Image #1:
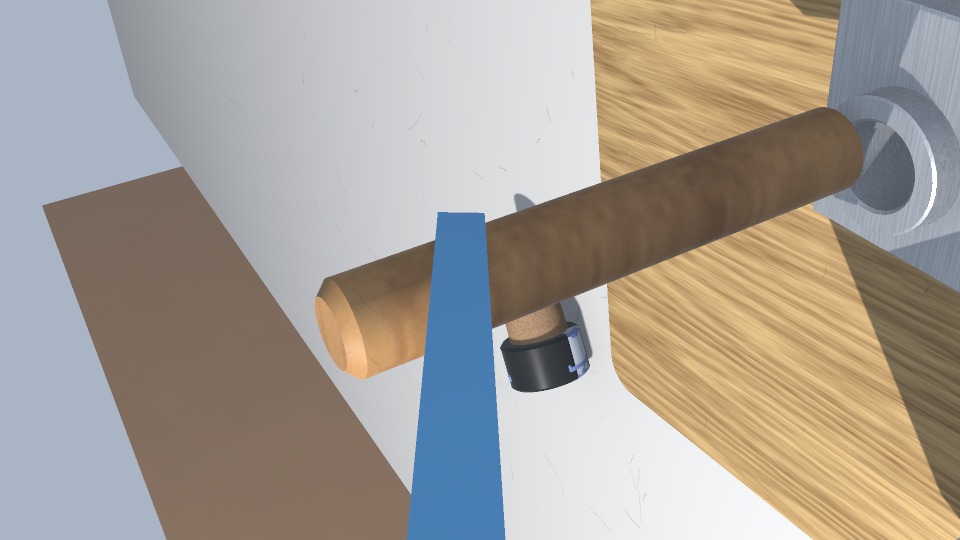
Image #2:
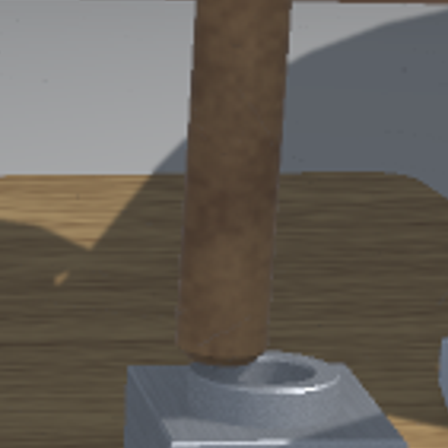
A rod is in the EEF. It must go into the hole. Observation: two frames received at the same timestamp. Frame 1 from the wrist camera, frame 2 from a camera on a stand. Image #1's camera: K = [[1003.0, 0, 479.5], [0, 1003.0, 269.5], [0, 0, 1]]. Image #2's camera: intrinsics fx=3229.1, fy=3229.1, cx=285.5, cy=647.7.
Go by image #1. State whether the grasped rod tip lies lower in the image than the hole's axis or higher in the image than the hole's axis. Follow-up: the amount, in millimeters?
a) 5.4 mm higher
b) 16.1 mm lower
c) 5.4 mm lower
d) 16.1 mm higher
a

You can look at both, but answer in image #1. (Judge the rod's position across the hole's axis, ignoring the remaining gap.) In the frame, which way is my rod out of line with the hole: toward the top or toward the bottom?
top

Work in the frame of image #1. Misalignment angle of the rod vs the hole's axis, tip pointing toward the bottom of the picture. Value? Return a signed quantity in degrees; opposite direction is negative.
0

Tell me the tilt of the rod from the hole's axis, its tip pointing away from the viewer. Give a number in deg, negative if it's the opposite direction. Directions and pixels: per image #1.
+1

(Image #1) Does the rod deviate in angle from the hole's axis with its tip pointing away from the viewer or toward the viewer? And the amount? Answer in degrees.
away, 1 degree

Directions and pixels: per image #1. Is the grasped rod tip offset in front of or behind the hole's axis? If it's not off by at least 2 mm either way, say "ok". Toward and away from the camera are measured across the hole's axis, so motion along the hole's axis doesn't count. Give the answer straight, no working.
behind

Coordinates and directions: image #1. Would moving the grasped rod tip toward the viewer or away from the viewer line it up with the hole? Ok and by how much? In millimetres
toward, 4.5 mm

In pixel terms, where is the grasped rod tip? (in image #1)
(837, 146)

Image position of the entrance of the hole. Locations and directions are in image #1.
(874, 167)

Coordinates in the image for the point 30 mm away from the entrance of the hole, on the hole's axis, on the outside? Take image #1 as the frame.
(732, 220)

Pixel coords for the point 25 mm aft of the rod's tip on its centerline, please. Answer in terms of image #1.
(723, 188)

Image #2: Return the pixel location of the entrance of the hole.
(264, 369)

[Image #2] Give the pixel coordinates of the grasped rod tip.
(220, 357)

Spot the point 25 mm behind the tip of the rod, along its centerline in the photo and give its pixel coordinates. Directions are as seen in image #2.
(230, 201)

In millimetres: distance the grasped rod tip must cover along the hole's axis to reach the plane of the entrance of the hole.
1.5 mm

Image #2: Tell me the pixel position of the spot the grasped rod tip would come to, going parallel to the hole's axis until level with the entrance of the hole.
(220, 367)

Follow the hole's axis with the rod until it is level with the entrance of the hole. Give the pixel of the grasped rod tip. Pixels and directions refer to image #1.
(844, 143)
